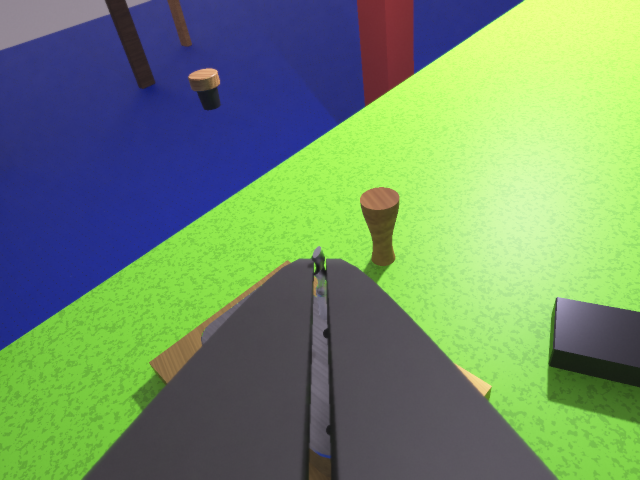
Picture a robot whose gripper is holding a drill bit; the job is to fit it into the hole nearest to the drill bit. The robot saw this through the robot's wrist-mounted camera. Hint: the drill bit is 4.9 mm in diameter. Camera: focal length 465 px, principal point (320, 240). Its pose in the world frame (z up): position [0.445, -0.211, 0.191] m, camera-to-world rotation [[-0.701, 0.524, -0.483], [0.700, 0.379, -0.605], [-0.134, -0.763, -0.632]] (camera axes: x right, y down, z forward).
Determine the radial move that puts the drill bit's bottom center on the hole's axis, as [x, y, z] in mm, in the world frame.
[1.1, 2.5, 0.0]
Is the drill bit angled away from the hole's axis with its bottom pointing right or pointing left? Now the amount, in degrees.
1 deg left
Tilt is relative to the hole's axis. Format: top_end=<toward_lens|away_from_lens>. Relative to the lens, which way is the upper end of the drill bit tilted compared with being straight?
top_end=toward_lens
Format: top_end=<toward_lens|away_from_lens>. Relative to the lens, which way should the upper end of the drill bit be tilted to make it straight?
top_end=away_from_lens
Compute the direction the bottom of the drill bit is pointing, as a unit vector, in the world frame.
[-0.18, -0.28, -0.94]
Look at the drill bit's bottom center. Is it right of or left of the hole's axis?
left
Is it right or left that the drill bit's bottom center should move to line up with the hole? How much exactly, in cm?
0.1 cm right
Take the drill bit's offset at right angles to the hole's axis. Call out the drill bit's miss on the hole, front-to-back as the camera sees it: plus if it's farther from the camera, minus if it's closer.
+3 mm
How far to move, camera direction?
3 mm toward the camera.
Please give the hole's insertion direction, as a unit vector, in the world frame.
[0.00, 0.00, -1.00]
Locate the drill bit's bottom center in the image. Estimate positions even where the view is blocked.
(325, 315)
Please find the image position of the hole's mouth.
(329, 333)
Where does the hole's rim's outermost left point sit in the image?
(322, 334)
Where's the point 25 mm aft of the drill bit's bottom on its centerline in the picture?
(321, 291)
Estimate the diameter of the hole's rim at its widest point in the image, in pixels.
14
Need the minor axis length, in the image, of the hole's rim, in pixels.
11
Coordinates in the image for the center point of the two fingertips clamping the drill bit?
(319, 265)
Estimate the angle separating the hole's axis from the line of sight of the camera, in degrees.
39
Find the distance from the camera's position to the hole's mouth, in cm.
21.2 cm
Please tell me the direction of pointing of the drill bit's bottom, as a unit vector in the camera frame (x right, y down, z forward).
[0.06, 0.51, 0.86]
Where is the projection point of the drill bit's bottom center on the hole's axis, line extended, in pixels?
(327, 319)
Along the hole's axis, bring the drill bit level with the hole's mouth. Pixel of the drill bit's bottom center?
(327, 328)
